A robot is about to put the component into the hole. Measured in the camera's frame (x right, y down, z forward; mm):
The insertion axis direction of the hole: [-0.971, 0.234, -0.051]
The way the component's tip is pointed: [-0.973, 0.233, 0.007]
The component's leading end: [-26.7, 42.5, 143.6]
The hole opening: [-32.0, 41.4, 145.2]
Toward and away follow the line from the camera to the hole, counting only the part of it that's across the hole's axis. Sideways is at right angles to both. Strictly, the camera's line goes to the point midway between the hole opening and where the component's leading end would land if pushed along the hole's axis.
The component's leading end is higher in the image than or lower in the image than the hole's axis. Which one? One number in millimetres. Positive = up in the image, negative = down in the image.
-2.6
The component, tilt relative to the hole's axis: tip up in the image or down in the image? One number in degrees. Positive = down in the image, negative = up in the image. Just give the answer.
-0.8
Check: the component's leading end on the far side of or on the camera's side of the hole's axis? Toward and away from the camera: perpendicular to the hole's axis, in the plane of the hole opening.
camera's side
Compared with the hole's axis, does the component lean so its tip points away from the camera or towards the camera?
away
